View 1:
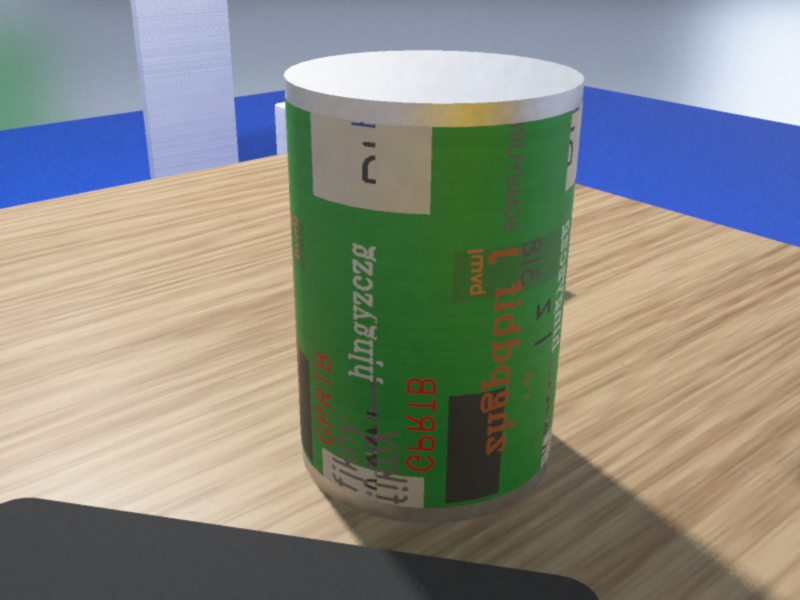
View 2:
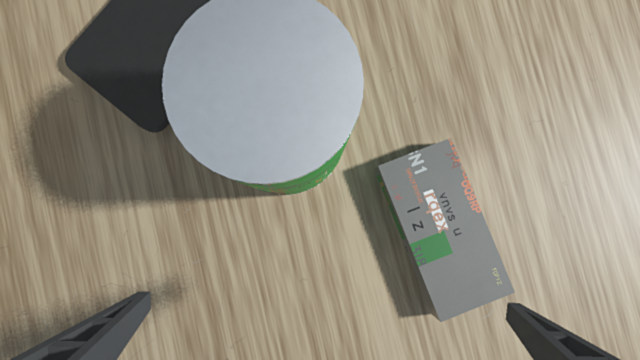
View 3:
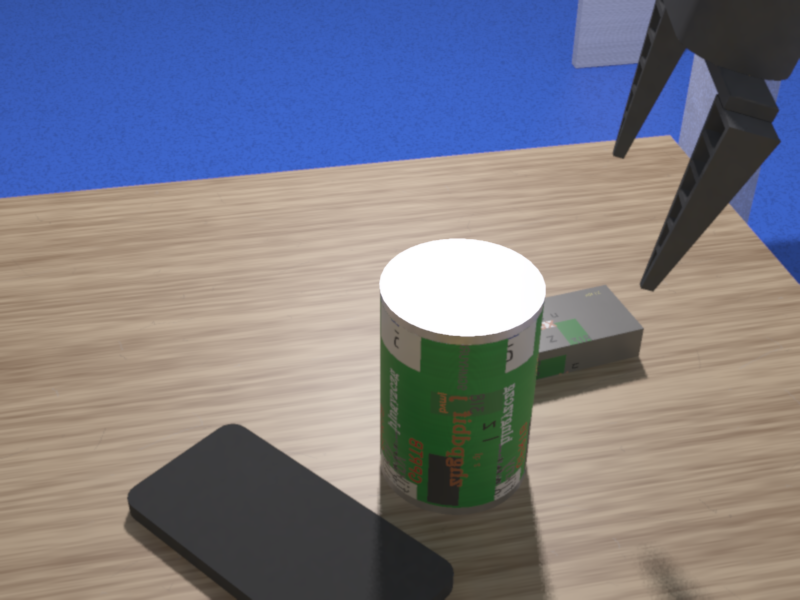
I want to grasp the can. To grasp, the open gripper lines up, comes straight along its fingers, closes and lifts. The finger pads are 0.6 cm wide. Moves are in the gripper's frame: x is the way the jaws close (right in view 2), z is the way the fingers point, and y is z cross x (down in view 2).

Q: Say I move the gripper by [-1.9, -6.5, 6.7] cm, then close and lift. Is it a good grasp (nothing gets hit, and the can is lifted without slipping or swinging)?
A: Yes

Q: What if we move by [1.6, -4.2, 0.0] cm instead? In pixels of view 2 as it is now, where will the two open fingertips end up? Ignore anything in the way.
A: [200, 165] and [577, 177]

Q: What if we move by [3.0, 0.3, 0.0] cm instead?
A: [249, 312] and [603, 323]

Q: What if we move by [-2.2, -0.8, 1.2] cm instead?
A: [95, 258] and [425, 268]
